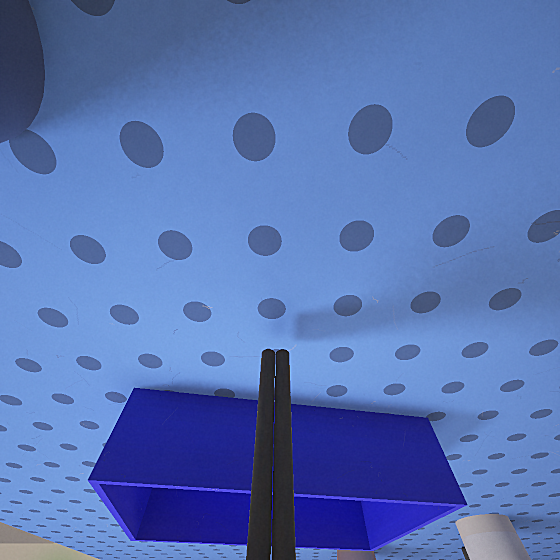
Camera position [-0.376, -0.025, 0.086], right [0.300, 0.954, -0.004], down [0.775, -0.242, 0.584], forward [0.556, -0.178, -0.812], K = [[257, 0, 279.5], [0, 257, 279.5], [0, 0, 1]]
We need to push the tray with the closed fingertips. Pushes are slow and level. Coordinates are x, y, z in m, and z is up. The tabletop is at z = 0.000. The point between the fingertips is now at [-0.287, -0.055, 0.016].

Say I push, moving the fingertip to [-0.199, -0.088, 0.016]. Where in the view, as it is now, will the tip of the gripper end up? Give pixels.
[269, 451]

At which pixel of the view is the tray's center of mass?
[272, 469]

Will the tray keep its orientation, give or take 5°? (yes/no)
yes

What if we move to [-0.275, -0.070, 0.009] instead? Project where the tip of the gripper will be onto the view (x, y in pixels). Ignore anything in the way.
[256, 368]

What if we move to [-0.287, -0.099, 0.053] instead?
[153, 471]

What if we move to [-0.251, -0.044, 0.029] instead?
[323, 425]
